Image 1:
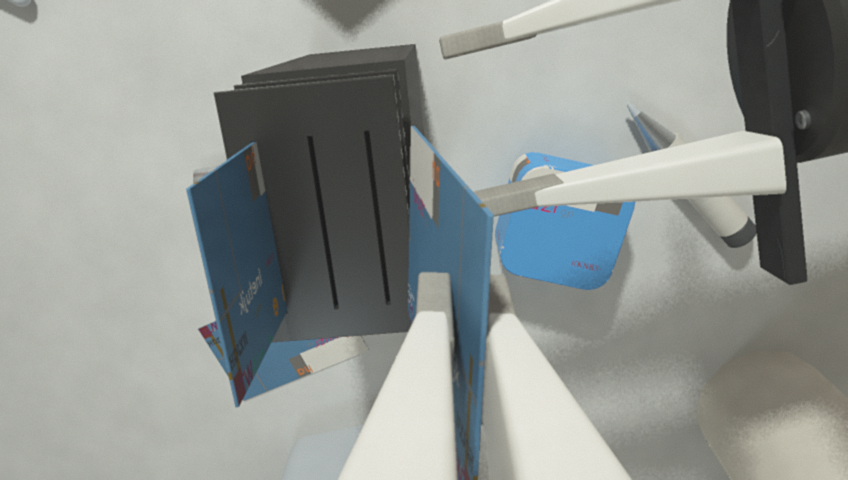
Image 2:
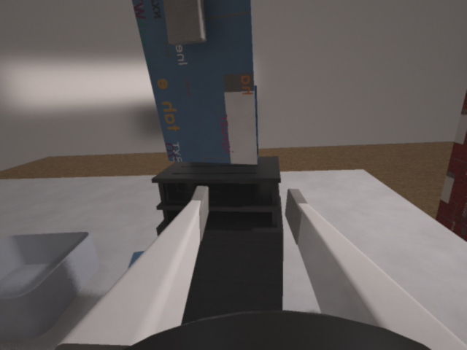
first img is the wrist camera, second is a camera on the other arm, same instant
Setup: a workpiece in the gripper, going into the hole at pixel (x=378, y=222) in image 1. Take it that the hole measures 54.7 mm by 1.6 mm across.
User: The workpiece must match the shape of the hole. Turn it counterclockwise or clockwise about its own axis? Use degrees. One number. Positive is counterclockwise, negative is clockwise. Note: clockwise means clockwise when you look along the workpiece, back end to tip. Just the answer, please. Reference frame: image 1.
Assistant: 7
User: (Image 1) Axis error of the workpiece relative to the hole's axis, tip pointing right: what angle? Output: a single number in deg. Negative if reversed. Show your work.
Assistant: Tip at (411, 222)
50 mm back along its center line: (441, 291)
If it were straight, that would be at (402, 296)
The difference has a component of 37.6 px right
At about 4.81 px/mm, that's 37.6 / 4.81 = 7.8 mm
Its back end leans asin(7.8 / 50) = 9° that way, so its tip points left
Answer: -9
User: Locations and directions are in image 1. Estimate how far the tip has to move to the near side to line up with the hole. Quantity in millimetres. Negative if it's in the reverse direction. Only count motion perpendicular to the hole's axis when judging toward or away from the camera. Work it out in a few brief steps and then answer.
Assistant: Image 1: tip at (411, 222), hole at (378, 222)
Image 2: tip at (210, 162), hole at (212, 173)
Let g be the gap along the axis, d the offset away from image 1's camera, and s the offset to the right in image 1
s ≈ 9.4 mm
In image 1 it looks -2.4 mm out along the axis: 0.32 g + 0.95 d - 0.07 s = -2.4
In image 2 it looks 6.3 mm out along the axis: 0.95 g + 0.16 d - 0.26 s = 6.3
Solving: g = 10.1 mm, d = -5.2 mm
Answer: -5.2
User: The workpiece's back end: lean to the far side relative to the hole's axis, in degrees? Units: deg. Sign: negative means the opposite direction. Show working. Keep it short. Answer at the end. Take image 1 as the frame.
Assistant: Tip at (411, 222)
50 mm back along its center line: (441, 291)
If it were straight, that would be at (402, 296)
The difference has a component of 10.7 px to the near side
At about 4.42 px/mm, that's 10.7 / 4.42 = 2.4 mm
Its back end leans asin(2.4 / 50) = 3° that way, so its tip points to the far side
Answer: -3
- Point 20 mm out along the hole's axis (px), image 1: (371, 244)
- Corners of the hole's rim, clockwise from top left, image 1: (364, 133), (369, 133), (390, 302), (385, 303)
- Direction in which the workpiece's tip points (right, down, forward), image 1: [-0.15, -0.31, 0.94]
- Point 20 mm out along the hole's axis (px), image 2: (210, 142)
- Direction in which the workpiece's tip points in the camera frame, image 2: [0.08, 0.88, 0.47]
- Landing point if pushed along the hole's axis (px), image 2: (212, 179)
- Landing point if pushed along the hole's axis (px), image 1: (412, 211)
